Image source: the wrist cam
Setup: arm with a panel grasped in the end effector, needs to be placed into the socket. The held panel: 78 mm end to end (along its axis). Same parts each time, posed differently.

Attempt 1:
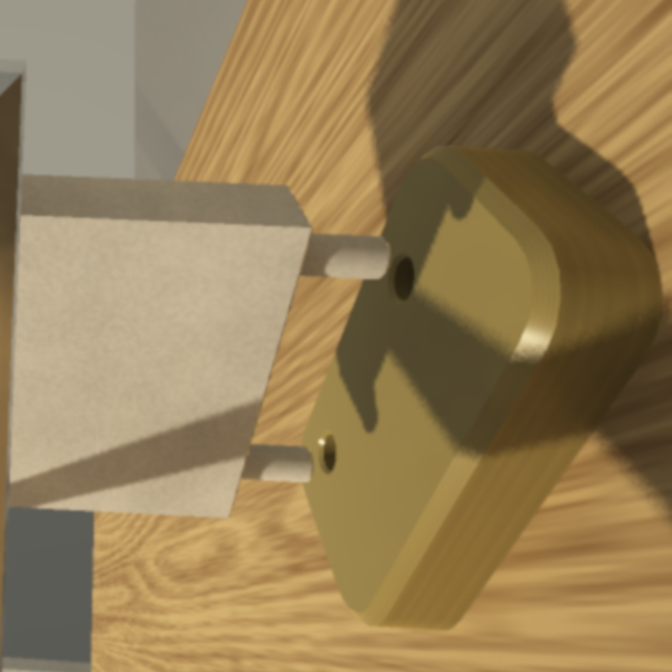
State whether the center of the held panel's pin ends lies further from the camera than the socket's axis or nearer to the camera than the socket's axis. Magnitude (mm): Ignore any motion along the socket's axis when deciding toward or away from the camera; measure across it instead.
18.6 mm nearer
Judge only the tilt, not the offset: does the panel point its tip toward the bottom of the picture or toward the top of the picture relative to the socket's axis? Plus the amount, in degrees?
1° up
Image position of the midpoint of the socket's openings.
(360,373)

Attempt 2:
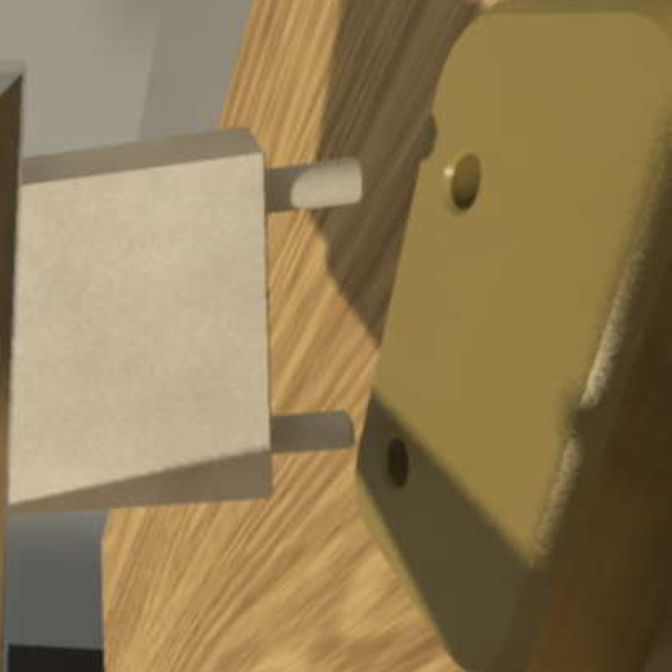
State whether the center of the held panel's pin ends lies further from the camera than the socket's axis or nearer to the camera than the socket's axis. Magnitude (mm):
5.2 mm further
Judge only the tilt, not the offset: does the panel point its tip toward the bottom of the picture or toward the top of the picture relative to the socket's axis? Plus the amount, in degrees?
9° up
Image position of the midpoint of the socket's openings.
(425,331)

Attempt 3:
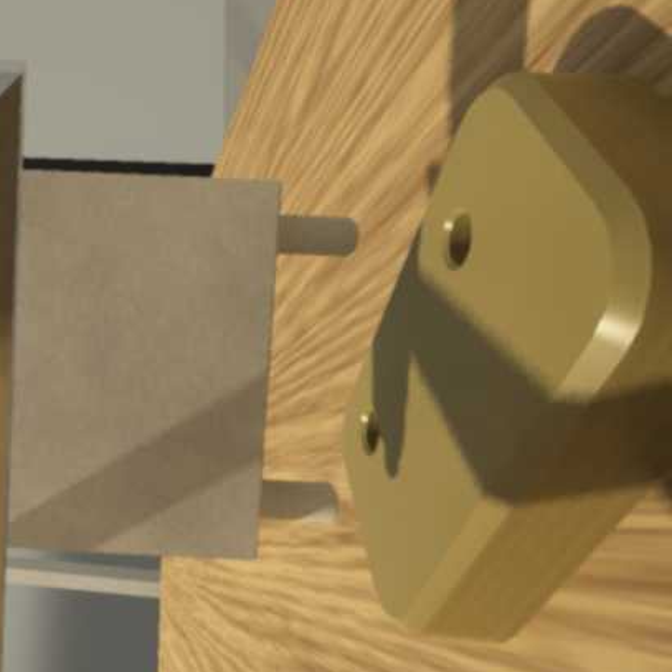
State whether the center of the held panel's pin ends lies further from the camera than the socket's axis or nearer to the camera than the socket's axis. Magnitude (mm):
0.4 mm further
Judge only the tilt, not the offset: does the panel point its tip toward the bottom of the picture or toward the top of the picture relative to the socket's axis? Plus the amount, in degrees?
1° up
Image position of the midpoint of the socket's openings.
(407,346)

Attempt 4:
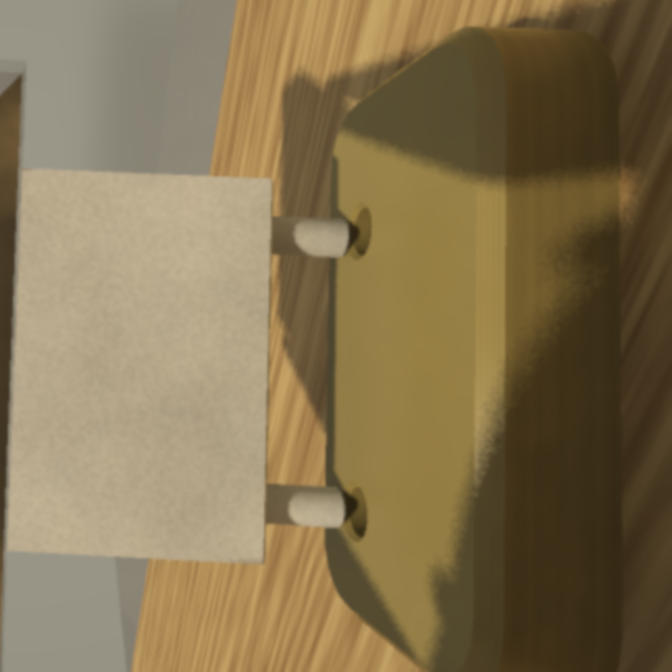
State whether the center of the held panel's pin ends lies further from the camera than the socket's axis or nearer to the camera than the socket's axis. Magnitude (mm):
4.4 mm further
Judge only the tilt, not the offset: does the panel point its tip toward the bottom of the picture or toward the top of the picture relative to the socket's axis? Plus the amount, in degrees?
0°
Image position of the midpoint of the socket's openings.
(356,369)

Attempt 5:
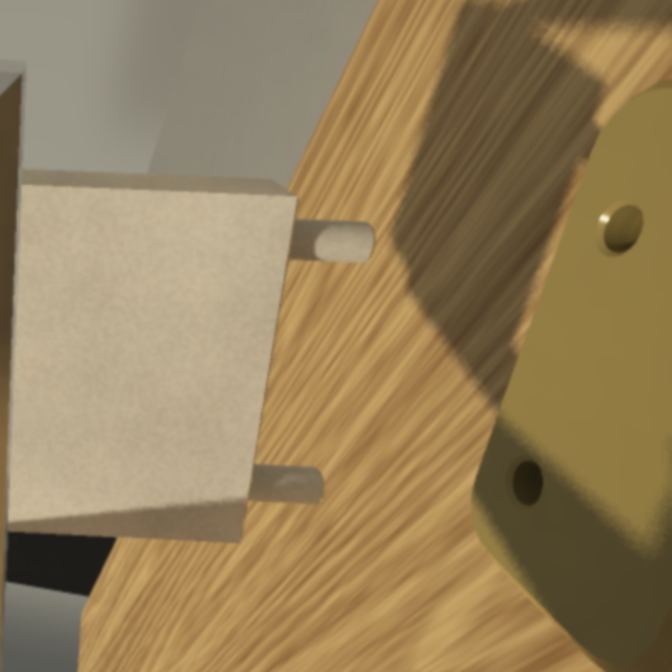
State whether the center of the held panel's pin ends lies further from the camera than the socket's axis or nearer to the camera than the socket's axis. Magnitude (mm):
1.3 mm further
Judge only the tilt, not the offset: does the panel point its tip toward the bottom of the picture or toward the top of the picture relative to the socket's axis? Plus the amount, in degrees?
8° up
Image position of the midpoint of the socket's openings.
(568,360)
